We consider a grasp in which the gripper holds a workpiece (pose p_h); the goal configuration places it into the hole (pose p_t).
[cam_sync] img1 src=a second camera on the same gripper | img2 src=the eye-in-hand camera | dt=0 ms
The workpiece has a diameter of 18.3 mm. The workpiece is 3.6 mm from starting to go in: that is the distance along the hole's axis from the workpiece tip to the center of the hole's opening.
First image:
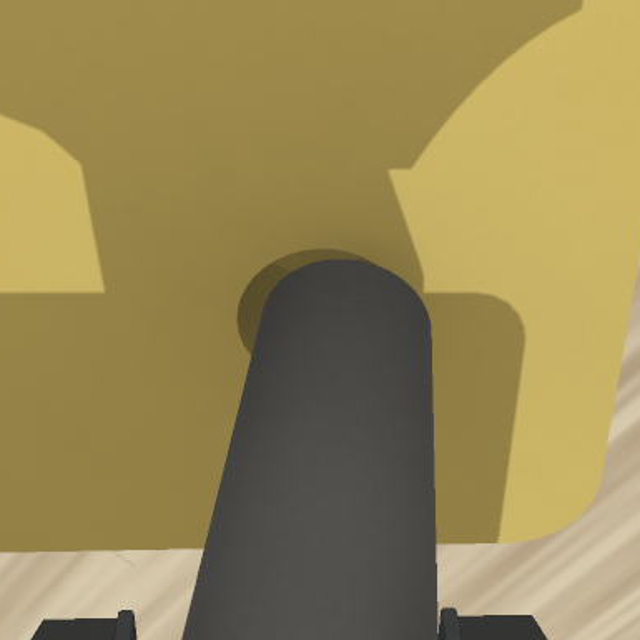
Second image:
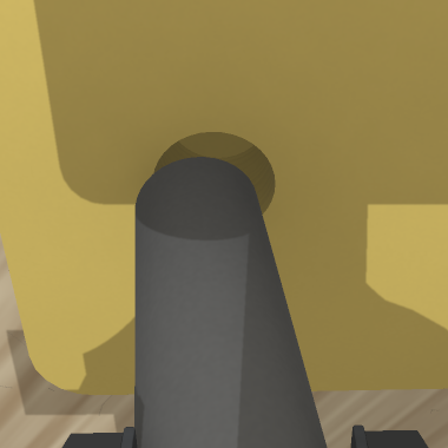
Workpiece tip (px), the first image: (345,328)
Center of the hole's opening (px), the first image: (320,319)
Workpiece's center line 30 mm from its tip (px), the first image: (319,563)
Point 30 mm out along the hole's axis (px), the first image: (336,543)
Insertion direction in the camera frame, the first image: [0.00, -0.45, 0.90]
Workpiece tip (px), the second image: (196,207)
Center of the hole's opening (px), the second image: (214,184)
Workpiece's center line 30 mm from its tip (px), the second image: (219,372)
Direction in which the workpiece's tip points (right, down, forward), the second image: [-0.13, -0.45, 0.88]
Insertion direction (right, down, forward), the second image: [0.00, -0.45, 0.89]
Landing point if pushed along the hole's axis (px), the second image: (198,193)
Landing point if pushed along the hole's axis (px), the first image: (343,308)
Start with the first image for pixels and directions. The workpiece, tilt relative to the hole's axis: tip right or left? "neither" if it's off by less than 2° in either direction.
Right
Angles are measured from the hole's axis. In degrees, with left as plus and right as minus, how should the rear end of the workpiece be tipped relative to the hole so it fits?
-8°
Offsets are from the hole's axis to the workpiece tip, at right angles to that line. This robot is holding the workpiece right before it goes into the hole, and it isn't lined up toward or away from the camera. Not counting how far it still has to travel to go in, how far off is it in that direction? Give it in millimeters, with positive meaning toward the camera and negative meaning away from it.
+1.3 mm
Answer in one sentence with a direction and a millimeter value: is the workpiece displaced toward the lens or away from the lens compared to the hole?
It is displaced 1.3 mm toward the lens.
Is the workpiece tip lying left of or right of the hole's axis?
Right
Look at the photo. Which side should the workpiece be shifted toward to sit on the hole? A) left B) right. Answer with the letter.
A
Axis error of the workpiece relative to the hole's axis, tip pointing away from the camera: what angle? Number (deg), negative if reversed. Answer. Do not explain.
1
